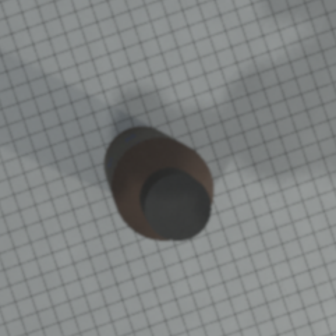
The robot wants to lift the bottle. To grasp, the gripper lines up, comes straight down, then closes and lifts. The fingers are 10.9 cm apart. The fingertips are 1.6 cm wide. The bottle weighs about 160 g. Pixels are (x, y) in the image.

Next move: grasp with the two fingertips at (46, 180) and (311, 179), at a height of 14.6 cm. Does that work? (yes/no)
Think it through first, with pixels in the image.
Way in: clear.
Between the pads: nothing. They close 0.4 cm short of it.
Answer: no
